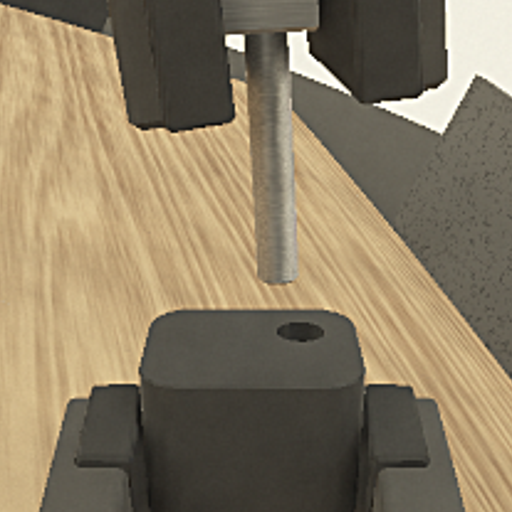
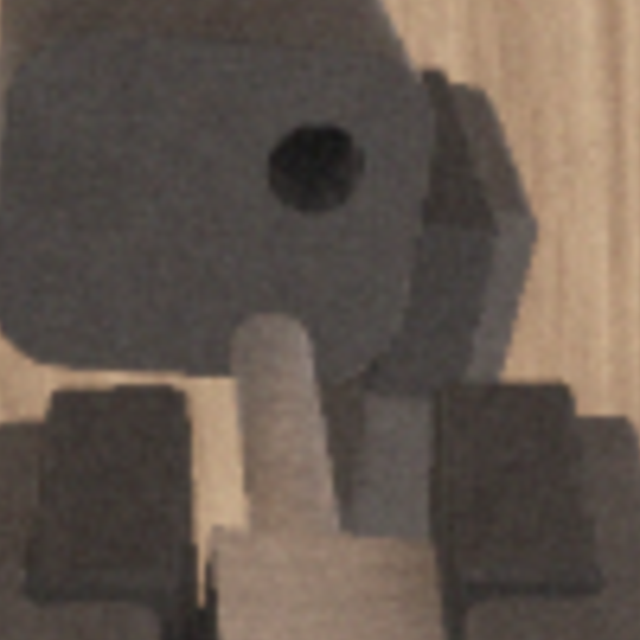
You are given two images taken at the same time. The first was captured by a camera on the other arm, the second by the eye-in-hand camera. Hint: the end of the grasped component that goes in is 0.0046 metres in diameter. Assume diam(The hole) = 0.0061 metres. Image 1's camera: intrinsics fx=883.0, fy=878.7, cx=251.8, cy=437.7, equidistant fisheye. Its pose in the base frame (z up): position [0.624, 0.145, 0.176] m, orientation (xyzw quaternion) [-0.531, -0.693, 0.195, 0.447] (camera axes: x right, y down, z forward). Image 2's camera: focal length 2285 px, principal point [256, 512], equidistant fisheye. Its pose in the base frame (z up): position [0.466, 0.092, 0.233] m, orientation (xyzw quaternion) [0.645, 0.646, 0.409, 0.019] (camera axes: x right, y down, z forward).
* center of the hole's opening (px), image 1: [300, 331]
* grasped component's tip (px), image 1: [278, 278]
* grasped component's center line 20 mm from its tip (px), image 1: [269, 104]
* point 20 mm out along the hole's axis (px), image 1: [304, 176]
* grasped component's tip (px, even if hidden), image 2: [269, 345]
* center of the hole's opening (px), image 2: [315, 169]
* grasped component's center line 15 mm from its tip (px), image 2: [286, 477]
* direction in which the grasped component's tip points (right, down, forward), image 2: [-0.06, -0.53, 0.85]
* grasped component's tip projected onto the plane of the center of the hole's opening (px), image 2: [250, 272]
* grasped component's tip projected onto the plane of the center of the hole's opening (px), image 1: [277, 356]

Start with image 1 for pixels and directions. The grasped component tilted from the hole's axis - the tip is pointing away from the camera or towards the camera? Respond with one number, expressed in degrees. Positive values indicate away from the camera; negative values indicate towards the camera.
0.6

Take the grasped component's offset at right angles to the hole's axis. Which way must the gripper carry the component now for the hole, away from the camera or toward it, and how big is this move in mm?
Away from the camera, 7.4 mm.

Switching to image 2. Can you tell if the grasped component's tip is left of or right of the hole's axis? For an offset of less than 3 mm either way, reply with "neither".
left

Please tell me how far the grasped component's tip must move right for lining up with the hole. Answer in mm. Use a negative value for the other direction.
5.7
